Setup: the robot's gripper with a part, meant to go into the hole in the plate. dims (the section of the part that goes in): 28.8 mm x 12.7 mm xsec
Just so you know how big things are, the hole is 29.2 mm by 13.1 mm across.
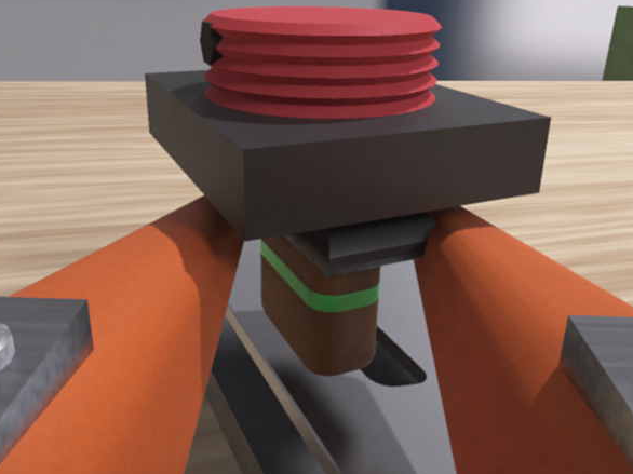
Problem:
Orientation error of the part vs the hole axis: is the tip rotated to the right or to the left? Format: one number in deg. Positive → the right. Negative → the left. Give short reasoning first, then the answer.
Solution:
Tip at x=314, y=331
50 mm back along its center line: x=320, y=55
If it were straight, that would be at x=362, y=57
The difference has a component of 39.7 px to the left
At about 6.27 px/mm, that's 39.7 / 6.27 = 6.3 mm
Its rear end leans asin(6.3 / 50) = 7° that way, so its tip points to the right
So: 7

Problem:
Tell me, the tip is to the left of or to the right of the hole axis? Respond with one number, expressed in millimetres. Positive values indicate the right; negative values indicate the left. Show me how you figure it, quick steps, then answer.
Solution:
Tip at x=314, y=331, hole at x=369, y=345
Gap along the axis ≈ 7.3 mm
Pushed straight in, it lands at x=308, y=365
Its miss has a component of 56.0 px to the left
Scale that way ≈ 5.09 px/mm
Offset = 56.0 / 5.09 = 11.0 mm
So: -11.0

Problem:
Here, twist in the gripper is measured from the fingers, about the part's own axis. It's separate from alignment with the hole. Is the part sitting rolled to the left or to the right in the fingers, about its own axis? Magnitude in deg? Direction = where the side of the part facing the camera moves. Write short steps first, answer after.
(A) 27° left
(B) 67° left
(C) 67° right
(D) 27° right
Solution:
Across its tip, its midline runs from x=284, y=338 to x=343, y=324
Square in the fingers, that would run from x=281, y=330 to x=346, y=332
So it's rolled about 27° to the right
So: D

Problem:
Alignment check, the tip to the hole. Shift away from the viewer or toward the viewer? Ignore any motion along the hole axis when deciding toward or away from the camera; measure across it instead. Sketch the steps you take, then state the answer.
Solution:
Tip at x=314, y=331, hole at x=369, y=345
Gap along the axis ≈ 7.3 mm
Pushed straight in, it lands at x=308, y=365
Its miss has a component of 32.2 px toward the viewer
Scale that way ≈ 2.49 px/mm
Offset = 32.2 / 2.49 = 12.9 mm
So: Away

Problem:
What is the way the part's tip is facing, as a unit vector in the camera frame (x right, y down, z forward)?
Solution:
[-0.02, 0.93, 0.37]

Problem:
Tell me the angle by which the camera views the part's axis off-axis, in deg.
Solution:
58

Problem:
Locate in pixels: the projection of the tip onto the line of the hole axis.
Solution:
x=375, y=314
